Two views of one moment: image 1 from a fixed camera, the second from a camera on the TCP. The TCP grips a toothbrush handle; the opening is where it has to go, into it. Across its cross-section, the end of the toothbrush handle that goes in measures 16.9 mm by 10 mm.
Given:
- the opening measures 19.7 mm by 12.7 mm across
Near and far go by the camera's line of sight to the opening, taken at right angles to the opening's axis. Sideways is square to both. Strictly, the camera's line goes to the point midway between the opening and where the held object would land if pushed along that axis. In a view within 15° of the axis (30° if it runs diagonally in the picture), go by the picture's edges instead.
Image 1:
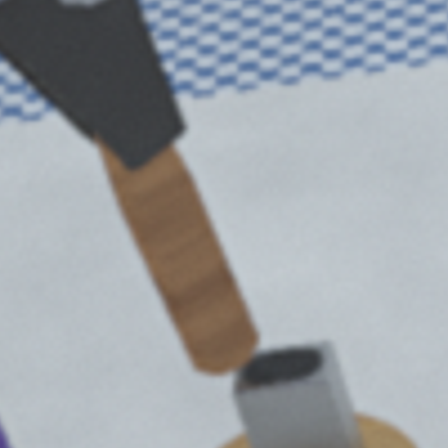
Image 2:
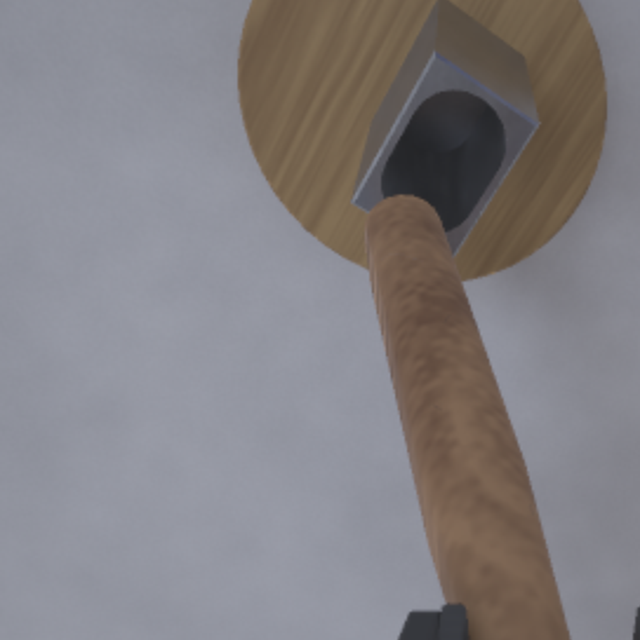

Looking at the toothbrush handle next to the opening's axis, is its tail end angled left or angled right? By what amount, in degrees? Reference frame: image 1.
3 degrees left
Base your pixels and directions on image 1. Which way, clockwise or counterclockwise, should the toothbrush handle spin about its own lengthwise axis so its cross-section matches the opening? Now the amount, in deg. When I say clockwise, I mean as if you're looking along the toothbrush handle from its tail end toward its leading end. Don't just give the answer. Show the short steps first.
Across its leading end, its midline runs from (212, 372) to (248, 349)
Matched to the opening, that would run from (208, 363) to (252, 358)
So it's rolled about 34° counterclockwise
Final answer: 34 degrees clockwise
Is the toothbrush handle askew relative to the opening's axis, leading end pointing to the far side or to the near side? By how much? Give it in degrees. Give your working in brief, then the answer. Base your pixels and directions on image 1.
If it were straight, the toothbrush handle would be seen about 55° from end-on
It's seen about 43° from end-on
Its tail end leans 55 - 43 = 12° to the near side, so its leading end points to the far side
Final answer: 12 degrees to the far side
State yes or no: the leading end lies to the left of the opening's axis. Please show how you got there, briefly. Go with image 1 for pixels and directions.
Leading end at (230, 361), opening at (281, 365)
Gap along the axis ≈ 3.2 mm
Pushed straight in, it lands at (234, 372)
Its miss has a component of 46.6 px left
Scale that way ≈ 4.43 px/mm
Offset = 46.6 / 4.43 = 10.5 mm
Final answer: yes
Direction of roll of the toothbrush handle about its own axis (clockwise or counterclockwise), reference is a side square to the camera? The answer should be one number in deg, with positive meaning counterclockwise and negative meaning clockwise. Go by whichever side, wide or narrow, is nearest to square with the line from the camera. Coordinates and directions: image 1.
16
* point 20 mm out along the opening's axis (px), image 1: (257, 295)
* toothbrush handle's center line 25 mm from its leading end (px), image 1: (197, 286)
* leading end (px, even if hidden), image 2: (401, 241)
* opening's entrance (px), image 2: (443, 165)
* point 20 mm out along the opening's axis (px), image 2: (440, 222)
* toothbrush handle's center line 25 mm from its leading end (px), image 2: (431, 346)
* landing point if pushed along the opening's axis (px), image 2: (402, 232)
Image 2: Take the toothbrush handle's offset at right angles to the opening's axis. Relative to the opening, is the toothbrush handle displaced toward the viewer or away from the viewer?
Away from the viewer
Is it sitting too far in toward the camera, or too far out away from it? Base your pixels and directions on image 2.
Too far out away from it
